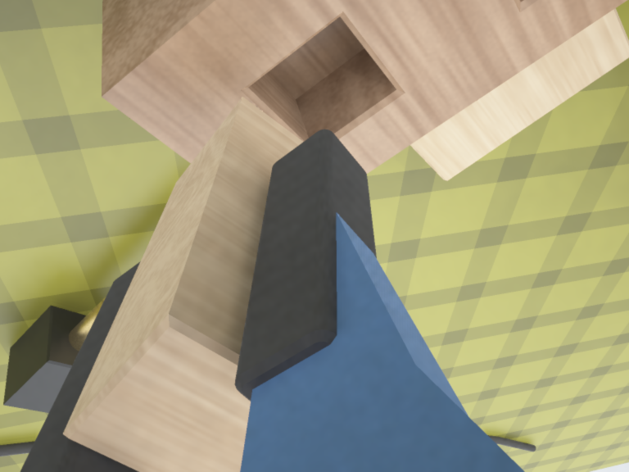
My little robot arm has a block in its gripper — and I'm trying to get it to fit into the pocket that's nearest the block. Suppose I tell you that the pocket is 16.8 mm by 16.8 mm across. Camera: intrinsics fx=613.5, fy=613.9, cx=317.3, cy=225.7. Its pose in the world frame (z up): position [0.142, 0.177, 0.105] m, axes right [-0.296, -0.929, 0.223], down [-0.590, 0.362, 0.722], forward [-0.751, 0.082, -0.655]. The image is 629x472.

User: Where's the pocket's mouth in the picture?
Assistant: (326,91)
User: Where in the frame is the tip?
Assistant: (257,173)
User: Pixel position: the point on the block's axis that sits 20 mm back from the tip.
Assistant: (239,255)
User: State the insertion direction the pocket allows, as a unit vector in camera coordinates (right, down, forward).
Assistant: [-0.22, -0.72, 0.65]
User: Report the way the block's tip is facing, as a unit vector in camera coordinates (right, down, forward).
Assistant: [0.01, -0.53, 0.85]
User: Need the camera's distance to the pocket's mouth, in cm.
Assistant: 9.6 cm
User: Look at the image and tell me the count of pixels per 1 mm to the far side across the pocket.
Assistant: 5.3
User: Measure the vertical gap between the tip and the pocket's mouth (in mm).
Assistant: 12
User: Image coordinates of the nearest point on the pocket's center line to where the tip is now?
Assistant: (347,143)
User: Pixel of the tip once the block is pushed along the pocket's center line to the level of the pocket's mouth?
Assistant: (244,118)
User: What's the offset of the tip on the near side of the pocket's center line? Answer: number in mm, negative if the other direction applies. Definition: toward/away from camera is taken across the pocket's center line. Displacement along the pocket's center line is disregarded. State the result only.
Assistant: 0
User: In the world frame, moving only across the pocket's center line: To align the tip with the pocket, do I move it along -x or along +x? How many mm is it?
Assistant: 1 mm -x
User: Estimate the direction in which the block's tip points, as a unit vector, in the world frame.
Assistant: [-0.33, -0.13, -0.93]
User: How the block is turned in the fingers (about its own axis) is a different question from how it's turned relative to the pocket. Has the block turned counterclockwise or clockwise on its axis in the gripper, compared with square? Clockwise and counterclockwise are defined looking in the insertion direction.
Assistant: Counterclockwise
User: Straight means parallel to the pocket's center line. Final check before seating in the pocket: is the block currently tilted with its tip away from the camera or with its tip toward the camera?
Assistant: It is tilted with its tip 19° away from the camera.
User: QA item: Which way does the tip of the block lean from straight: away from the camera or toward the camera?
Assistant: The tip leans 19° away from the camera.
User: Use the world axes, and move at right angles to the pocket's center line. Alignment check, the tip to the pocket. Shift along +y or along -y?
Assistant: -y
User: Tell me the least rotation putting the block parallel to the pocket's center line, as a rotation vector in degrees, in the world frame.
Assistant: [8, -19, 0]
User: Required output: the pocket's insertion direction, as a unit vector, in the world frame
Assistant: [0.00, 0.00, -1.00]
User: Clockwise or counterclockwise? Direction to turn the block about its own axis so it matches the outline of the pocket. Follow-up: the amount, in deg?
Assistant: 14 degrees clockwise
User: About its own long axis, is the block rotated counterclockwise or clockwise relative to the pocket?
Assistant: Counterclockwise
